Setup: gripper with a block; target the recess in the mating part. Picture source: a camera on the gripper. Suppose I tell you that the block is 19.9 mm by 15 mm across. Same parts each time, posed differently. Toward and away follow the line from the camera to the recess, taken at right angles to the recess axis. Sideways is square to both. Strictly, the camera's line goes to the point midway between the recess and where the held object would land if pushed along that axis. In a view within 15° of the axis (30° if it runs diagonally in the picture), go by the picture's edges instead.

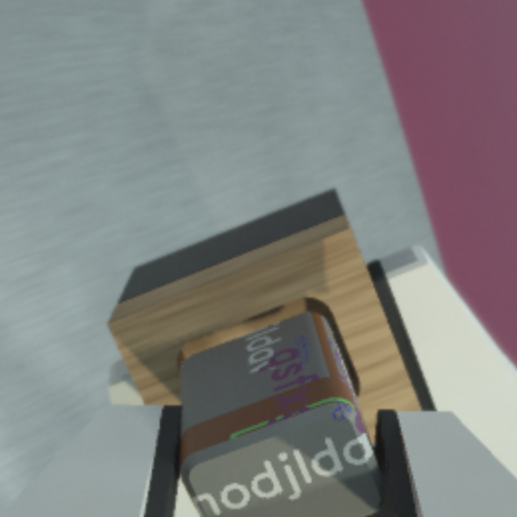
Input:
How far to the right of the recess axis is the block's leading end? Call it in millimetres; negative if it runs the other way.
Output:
-0.2

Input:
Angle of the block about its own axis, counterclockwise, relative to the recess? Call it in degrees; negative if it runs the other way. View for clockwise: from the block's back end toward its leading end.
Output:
-1

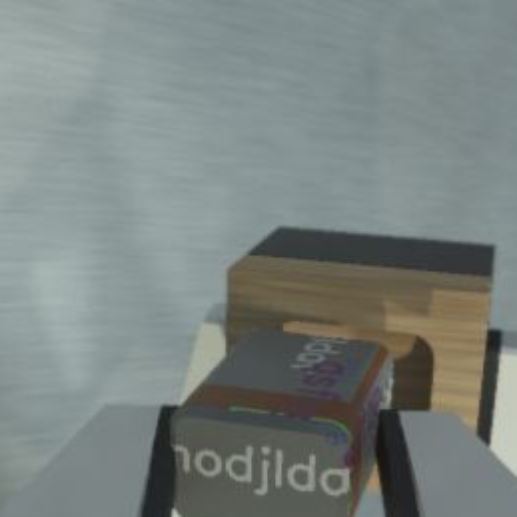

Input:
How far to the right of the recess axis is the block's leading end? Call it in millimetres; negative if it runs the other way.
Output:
-3.9

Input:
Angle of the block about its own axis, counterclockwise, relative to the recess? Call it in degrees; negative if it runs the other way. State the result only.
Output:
0

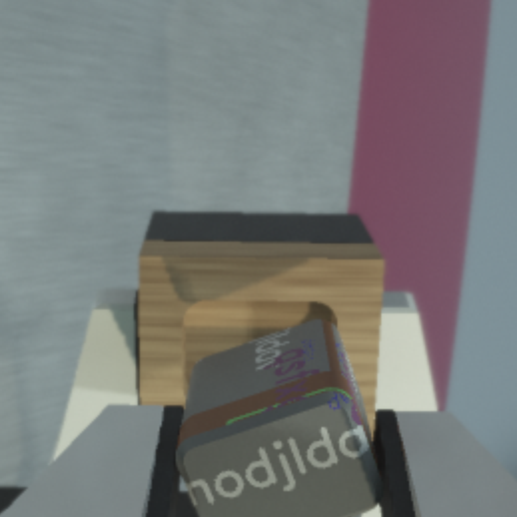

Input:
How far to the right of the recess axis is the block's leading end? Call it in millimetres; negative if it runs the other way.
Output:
2.0

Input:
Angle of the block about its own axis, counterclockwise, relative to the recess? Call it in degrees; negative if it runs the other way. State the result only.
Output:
21
